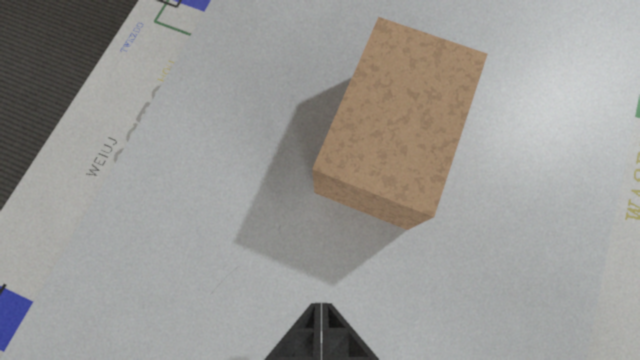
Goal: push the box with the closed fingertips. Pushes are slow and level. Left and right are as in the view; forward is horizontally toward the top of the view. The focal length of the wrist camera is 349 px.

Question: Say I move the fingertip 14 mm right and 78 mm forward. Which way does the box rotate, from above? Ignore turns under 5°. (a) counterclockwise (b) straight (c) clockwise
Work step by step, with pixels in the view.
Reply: The push goes from [321, 313] to [354, 121].
In the view, it goes mostly up.
The center of mass is at [393, 129]. Projected to the push's height, it's at [401, 113].
The push's line passes left of the center of mass.
Pushing up, left of the center of mass, turns it clockwise.
Answer: c

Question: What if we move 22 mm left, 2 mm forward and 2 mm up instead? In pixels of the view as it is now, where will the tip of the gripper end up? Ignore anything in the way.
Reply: [262, 308]
